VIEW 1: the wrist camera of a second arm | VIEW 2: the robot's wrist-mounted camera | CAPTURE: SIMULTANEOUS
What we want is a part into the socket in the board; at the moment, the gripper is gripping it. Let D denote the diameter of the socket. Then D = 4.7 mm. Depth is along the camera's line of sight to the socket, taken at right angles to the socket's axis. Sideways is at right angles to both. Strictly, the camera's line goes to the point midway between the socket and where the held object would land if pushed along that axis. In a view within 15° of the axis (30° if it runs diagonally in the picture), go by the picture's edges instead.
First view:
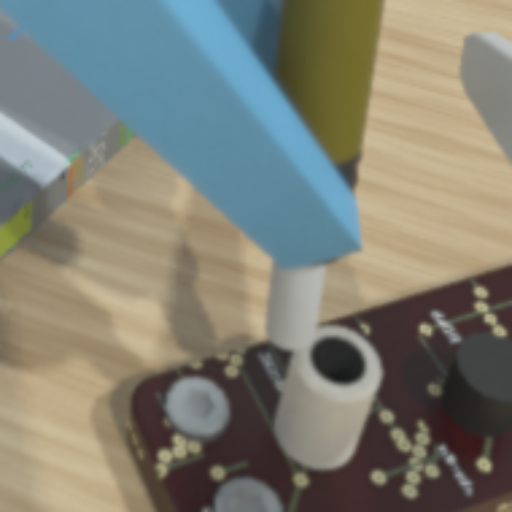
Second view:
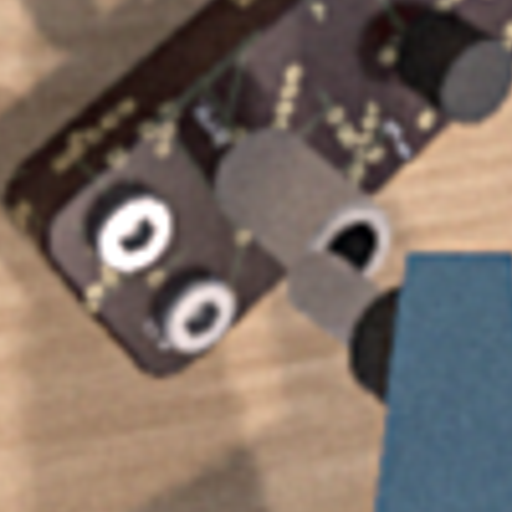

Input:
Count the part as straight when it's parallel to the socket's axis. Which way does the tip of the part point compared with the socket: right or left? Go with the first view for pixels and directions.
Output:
Right

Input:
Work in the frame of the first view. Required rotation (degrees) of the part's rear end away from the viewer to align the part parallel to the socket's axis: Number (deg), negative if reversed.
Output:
-10

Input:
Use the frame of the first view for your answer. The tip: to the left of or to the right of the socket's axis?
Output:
Left

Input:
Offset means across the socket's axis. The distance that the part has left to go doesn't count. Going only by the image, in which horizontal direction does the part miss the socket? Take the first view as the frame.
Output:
Leftward
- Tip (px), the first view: [289, 331]
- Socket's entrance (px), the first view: [338, 360]
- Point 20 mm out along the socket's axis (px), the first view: [386, 213]
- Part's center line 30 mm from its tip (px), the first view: [328, 34]
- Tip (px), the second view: [312, 280]
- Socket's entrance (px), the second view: [350, 251]
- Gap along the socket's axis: 2.1 mm
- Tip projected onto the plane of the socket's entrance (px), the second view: [295, 265]
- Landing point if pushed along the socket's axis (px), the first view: [285, 345]

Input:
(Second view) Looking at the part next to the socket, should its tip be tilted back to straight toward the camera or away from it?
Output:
Its tip should be tilted back toward the camera.

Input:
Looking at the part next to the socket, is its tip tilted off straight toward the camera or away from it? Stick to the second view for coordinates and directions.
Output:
Its tip is tilted off away from the camera.
